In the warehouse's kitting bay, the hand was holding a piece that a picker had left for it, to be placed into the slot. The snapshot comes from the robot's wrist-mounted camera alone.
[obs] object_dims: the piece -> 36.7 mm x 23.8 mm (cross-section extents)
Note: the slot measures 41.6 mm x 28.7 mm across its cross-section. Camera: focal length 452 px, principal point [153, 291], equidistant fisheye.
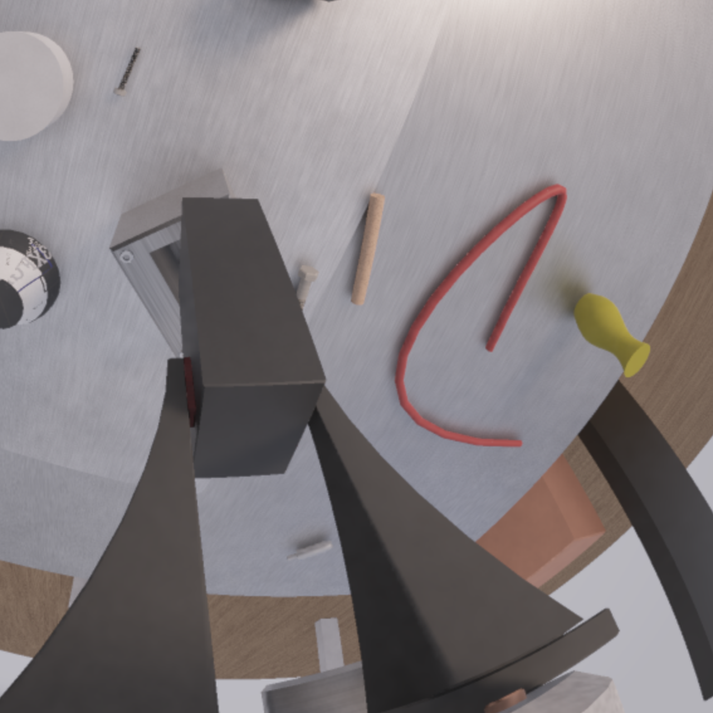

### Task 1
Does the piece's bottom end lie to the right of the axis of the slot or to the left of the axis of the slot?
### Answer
right

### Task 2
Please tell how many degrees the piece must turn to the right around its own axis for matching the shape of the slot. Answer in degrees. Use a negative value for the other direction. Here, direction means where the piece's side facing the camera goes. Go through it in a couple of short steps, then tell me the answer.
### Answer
Across its tip, its midline runs from [180, 246] to [251, 247]
Matched to the slot, that would run from [183, 260] to [248, 232]
So it's rolled about 28° to the right
Answer: -28

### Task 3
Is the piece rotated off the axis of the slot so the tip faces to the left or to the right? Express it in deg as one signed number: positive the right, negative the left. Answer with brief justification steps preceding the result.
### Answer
Tip at [215, 246]
50 mm back along its center line: [237, 358]
If it were straight, that would be at [227, 336]
The difference has a component of 8.9 px to the right
At about 4.12 px/mm, that's 8.9 / 4.12 = 2.2 mm
Its tail end leans asin(2.2 / 50) = 3° that way, so its tip points to the left
Answer: -3

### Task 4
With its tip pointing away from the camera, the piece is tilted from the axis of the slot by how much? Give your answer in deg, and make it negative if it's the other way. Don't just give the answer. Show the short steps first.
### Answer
If it were straight, the piece would be seen about 25° from end-on
It's seen about 34° from end-on
Its tail end leans 34 - 25 = 9° further from the camera, so its tip points nearer to the camera
Answer: -9

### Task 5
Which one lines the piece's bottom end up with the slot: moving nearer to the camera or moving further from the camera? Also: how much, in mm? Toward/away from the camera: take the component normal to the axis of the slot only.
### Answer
further, 26.4 mm

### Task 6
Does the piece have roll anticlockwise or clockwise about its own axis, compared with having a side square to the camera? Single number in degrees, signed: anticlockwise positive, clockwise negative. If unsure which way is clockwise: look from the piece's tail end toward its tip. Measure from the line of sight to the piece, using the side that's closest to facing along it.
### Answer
-14

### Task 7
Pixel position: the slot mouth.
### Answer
[203, 280]

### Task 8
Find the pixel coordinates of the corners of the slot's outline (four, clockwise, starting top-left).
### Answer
[149, 252], [215, 223], [254, 306], [193, 330]

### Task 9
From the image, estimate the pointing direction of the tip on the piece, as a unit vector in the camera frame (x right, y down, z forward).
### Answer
[0.00, -0.63, 0.78]

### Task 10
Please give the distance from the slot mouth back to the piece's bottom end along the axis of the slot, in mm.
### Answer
25.2 mm

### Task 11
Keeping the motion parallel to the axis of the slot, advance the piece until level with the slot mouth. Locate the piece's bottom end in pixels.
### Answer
[211, 219]
